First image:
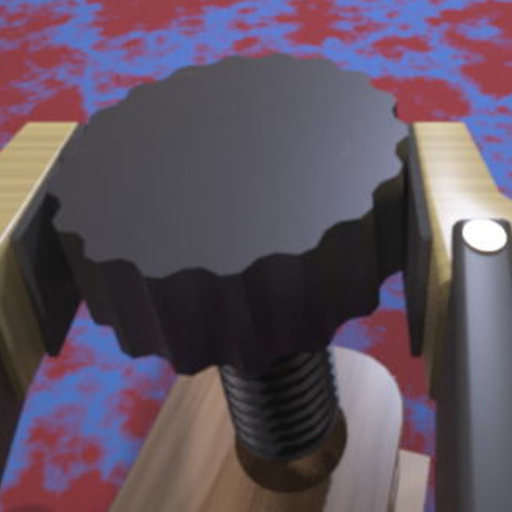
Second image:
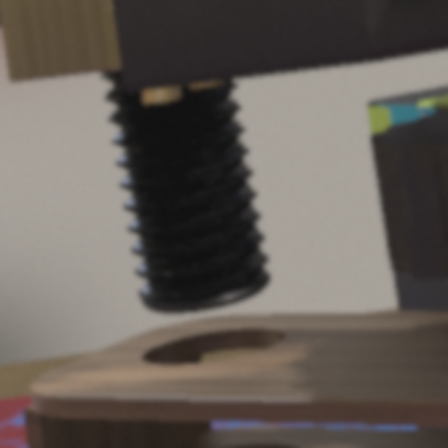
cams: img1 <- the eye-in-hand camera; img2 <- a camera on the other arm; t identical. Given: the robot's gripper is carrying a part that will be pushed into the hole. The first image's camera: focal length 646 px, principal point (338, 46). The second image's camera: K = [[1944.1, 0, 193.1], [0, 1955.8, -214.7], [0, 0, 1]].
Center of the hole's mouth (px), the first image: (291, 432)
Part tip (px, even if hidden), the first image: (287, 409)
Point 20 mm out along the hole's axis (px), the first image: (287, 363)
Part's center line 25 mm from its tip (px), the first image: (268, 316)
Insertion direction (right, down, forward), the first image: [0.00, 0.88, 0.47]
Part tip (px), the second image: (207, 293)
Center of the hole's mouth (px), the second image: (213, 346)
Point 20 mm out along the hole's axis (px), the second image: (193, 207)
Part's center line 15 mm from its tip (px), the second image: (188, 192)
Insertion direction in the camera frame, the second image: [0.15, 0.99, -0.08]
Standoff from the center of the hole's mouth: 0.008 m
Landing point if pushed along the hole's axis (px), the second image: (214, 346)
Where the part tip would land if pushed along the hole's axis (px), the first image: (288, 434)

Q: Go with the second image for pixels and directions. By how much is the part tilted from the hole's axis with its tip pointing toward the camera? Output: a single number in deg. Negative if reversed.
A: -5

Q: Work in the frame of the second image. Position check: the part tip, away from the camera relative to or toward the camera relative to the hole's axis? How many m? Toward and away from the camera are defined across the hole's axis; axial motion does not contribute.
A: Toward, 0.001 m

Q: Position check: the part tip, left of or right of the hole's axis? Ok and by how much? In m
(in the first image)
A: Left, 0.001 m
